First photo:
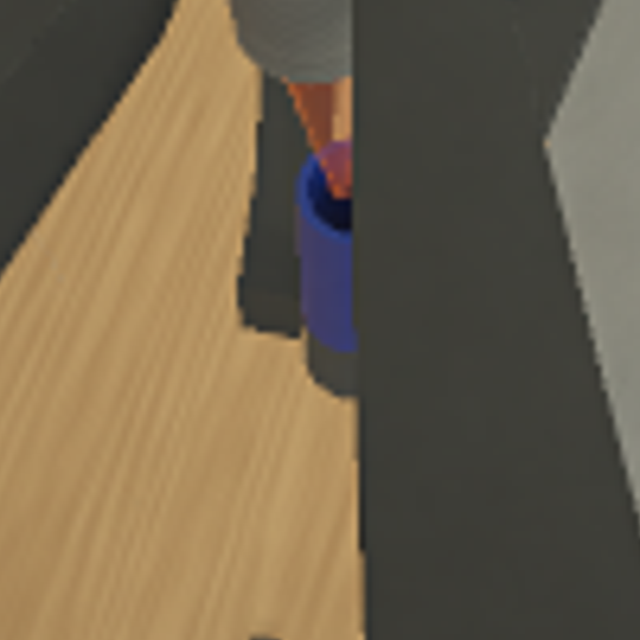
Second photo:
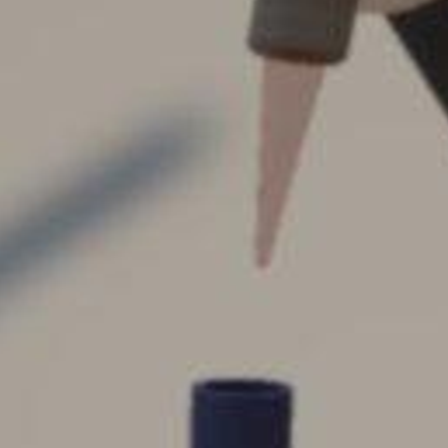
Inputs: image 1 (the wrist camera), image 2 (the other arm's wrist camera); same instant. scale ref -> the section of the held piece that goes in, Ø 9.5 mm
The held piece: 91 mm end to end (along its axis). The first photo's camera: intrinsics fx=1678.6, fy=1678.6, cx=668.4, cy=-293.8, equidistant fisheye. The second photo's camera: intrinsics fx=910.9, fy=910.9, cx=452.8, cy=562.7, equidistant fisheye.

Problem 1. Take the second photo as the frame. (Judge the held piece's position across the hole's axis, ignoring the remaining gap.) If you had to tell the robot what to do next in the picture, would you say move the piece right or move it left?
I'd say move it left.
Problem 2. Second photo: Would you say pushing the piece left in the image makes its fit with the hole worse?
No
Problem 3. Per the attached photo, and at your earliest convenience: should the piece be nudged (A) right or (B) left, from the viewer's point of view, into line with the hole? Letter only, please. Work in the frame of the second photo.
B
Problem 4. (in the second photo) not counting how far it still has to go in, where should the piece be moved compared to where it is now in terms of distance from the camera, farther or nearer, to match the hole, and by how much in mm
nearer, 9.3 mm
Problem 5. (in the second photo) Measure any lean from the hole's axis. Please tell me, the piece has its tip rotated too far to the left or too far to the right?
Too far to the left.
